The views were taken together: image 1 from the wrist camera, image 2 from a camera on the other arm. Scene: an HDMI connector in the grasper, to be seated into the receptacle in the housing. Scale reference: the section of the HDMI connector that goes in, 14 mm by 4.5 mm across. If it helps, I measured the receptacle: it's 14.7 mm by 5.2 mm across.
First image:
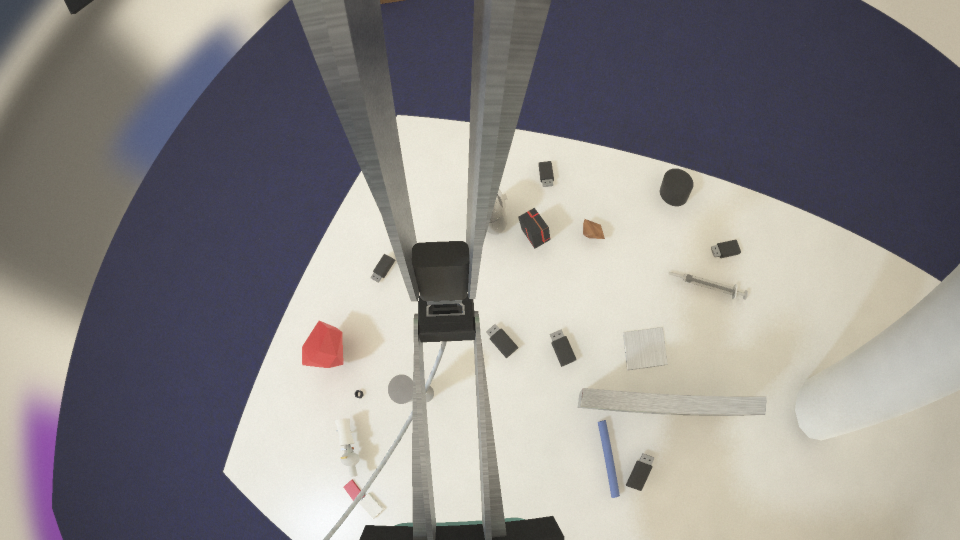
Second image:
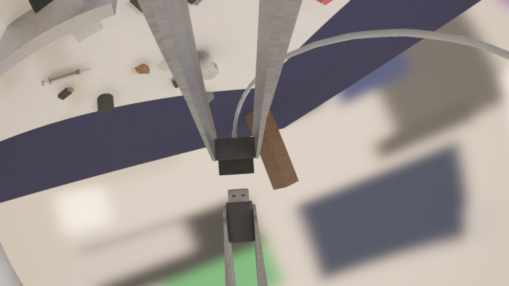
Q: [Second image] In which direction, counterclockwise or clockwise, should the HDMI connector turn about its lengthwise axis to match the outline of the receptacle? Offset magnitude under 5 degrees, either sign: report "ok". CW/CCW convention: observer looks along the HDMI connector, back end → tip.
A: ok

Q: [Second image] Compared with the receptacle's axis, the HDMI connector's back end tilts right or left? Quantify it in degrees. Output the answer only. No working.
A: 0 degrees
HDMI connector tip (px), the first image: (444, 299)
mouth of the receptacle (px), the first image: (445, 308)
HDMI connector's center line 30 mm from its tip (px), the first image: (441, 264)
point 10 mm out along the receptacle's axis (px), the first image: (444, 299)
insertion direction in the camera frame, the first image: [-0.03, 0.44, 0.90]
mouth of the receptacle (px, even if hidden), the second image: (236, 174)
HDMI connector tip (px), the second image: (238, 189)
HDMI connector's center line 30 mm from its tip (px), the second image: (241, 230)
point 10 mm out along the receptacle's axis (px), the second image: (238, 188)
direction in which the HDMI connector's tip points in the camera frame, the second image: [-0.07, -0.99, 0.12]
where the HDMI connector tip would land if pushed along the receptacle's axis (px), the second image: (236, 174)
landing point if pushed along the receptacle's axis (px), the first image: (445, 308)
